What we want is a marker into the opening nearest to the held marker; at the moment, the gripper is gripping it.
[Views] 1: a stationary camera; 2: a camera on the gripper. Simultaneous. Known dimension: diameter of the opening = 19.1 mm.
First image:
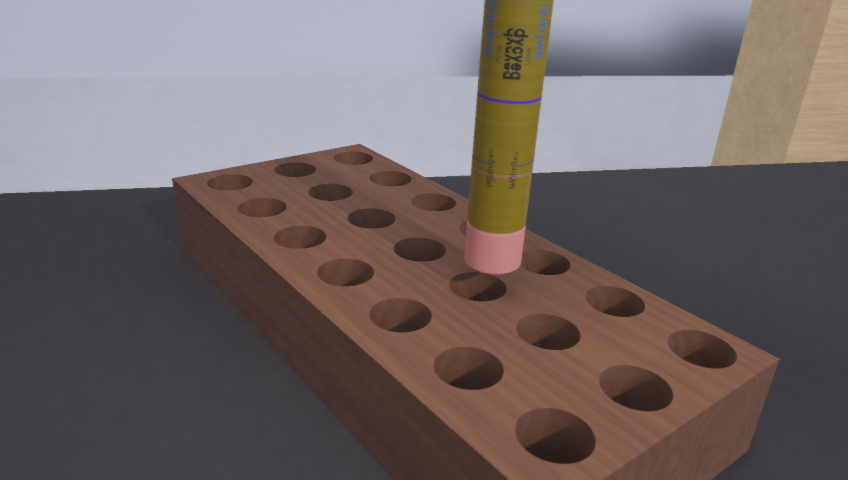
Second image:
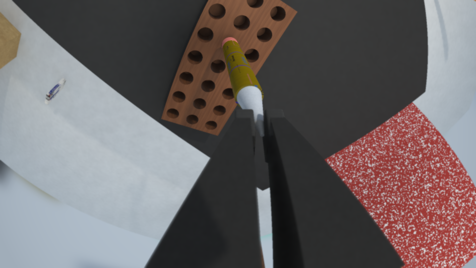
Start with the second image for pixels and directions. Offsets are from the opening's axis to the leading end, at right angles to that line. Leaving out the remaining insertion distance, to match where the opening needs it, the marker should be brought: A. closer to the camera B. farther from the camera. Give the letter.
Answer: B
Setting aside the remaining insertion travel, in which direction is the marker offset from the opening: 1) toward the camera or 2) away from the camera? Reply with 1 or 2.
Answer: 1
